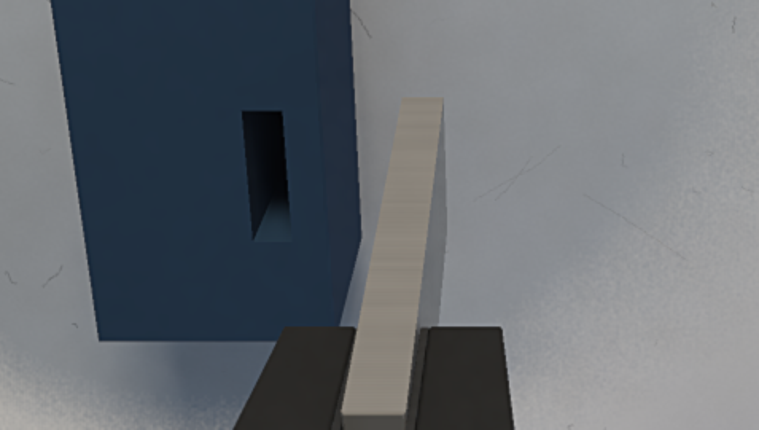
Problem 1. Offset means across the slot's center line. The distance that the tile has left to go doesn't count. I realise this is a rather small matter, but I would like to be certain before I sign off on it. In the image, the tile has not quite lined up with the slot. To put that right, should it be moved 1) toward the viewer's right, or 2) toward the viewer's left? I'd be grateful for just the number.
2
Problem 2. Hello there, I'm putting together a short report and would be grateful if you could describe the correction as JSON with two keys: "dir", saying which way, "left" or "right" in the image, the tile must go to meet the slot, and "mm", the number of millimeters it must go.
{"dir": "left", "mm": 21.4}
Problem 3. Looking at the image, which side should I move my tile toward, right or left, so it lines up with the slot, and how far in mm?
Left, 21.4 mm
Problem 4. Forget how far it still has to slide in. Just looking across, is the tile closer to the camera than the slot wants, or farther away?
closer
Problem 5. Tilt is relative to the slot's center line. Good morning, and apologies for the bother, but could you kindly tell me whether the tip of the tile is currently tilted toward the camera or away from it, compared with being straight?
Toward
